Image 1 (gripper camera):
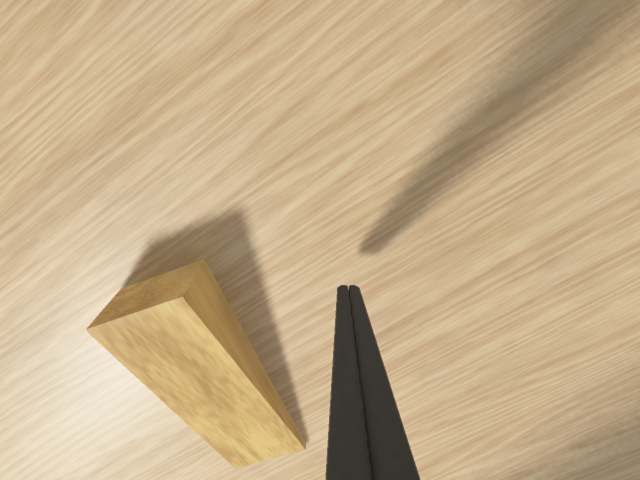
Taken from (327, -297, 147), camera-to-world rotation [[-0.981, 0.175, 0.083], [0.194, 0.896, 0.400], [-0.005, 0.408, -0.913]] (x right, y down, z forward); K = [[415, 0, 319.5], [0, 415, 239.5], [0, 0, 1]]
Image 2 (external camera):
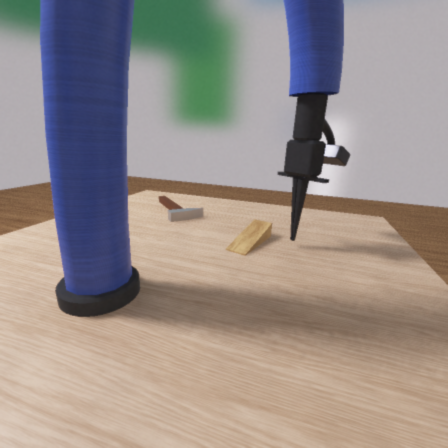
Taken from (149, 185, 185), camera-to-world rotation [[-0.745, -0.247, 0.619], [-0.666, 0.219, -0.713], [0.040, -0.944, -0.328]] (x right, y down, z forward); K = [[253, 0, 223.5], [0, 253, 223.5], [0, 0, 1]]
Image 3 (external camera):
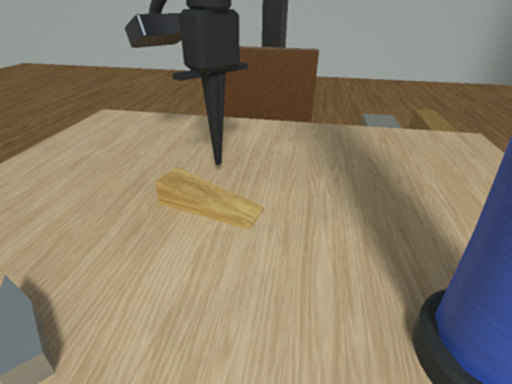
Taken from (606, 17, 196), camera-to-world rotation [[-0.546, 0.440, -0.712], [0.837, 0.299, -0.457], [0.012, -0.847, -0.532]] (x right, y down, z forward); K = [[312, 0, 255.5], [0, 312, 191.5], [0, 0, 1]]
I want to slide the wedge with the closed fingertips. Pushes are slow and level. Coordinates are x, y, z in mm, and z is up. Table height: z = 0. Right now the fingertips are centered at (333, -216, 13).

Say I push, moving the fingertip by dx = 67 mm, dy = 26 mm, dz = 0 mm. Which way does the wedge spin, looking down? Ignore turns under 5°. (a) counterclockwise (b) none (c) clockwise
b

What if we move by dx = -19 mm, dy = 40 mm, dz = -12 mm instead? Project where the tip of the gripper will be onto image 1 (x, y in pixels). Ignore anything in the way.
(405, 345)

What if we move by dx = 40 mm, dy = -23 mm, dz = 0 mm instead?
(227, 254)

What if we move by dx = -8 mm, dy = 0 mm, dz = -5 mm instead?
(368, 278)

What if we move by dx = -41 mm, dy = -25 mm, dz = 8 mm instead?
(462, 214)
